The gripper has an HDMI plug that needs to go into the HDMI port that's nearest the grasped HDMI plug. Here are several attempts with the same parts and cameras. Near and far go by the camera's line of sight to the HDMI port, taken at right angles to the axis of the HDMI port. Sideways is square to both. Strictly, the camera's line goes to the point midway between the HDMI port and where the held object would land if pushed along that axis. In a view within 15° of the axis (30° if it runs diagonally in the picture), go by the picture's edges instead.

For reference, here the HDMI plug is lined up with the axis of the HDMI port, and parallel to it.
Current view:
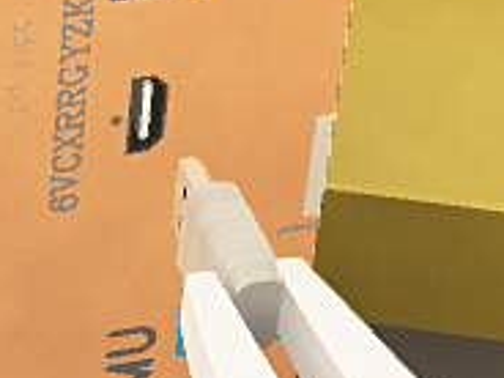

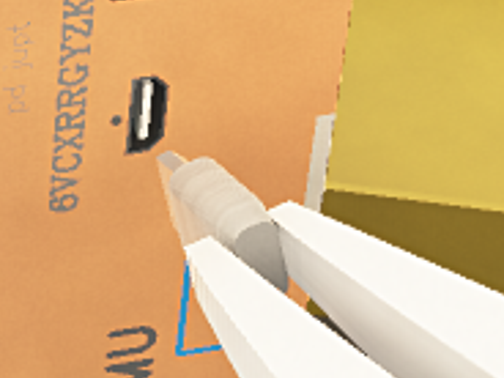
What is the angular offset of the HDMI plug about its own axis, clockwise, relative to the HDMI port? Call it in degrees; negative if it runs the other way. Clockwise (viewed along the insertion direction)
-12

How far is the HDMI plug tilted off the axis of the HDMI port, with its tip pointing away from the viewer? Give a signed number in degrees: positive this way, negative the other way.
11

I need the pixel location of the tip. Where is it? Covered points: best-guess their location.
x=176, y=186

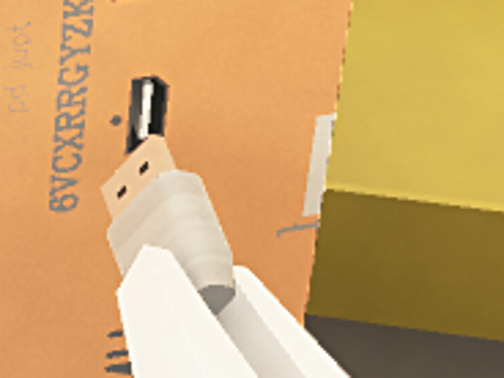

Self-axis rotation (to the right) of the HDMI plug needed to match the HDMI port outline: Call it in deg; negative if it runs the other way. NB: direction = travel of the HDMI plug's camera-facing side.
-29

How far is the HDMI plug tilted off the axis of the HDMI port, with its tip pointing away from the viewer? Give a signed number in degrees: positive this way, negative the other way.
-11

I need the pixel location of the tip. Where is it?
x=135, y=162

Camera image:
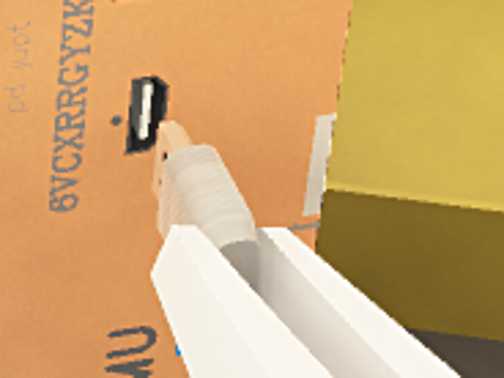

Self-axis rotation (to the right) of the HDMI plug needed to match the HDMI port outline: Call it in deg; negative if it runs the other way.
0

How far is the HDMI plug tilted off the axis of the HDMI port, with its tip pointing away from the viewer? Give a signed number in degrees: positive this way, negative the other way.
0

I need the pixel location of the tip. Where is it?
x=168, y=153

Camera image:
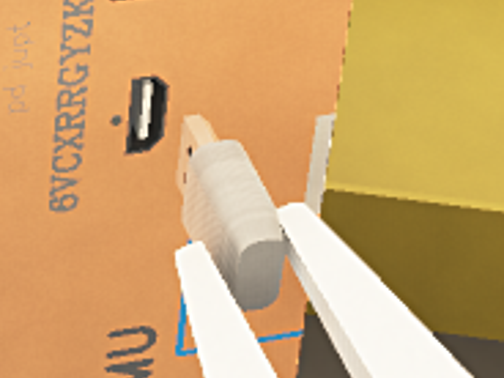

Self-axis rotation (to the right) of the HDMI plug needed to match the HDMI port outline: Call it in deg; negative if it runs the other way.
0

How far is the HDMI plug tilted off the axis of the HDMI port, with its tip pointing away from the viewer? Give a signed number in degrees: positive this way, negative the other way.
-2

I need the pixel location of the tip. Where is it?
x=192, y=146

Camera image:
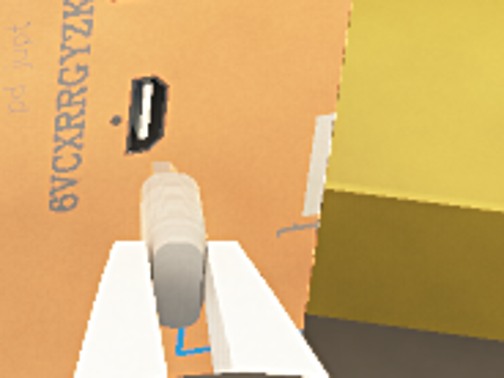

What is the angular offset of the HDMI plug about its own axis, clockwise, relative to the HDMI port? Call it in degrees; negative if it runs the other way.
0

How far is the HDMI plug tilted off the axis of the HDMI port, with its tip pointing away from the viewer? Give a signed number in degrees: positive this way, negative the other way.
21

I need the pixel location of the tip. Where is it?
x=165, y=200

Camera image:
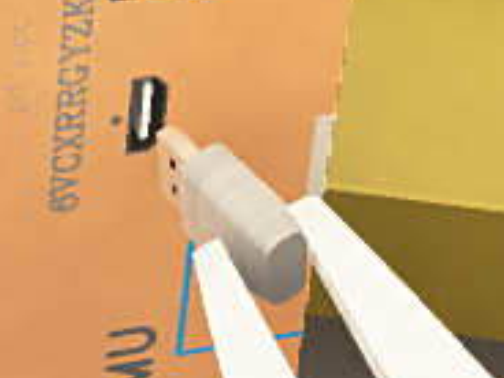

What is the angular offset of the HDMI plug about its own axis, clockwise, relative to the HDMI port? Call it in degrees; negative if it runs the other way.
-10

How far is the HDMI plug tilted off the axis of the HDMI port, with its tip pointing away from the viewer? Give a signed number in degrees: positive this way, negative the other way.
-9

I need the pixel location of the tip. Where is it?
x=169, y=155
